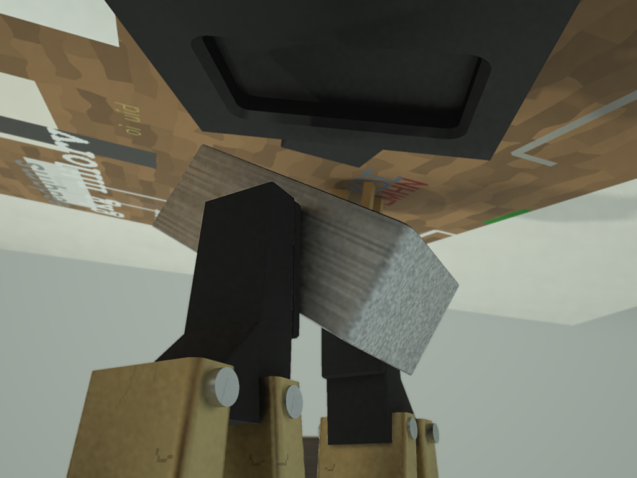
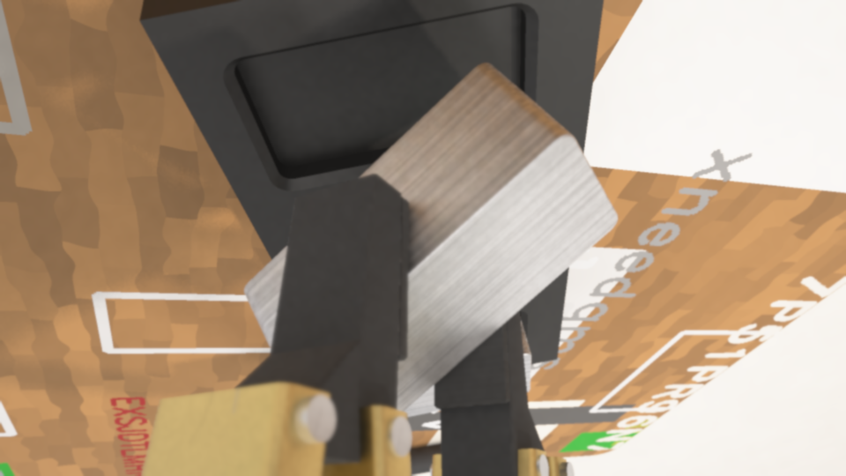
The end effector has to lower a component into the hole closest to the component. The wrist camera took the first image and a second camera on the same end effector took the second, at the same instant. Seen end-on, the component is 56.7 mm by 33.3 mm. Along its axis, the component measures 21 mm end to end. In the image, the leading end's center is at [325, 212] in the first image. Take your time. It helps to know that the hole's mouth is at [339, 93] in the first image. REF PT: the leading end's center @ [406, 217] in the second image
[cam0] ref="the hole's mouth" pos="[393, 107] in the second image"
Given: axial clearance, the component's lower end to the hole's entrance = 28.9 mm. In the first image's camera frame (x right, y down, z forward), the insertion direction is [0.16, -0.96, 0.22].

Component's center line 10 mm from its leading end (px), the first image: [302, 252]
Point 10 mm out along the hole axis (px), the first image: [333, 133]
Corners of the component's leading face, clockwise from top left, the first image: [197, 141], [412, 225], [462, 287], [275, 205]
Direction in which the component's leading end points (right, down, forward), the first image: [0.50, -0.86, 0.12]
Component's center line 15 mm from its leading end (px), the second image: [449, 272]
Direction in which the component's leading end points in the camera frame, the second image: [-0.50, -0.65, 0.58]
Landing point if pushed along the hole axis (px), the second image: [387, 113]
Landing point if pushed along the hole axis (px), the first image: [344, 91]

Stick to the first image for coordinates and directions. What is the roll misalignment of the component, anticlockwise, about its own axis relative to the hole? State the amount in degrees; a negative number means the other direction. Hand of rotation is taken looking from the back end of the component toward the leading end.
+24

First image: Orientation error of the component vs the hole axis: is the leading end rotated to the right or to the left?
Right

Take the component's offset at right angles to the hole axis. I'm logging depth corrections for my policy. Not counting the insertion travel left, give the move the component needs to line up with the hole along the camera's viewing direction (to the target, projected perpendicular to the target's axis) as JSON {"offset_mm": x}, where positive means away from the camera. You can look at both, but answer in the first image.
{"offset_mm": 1}
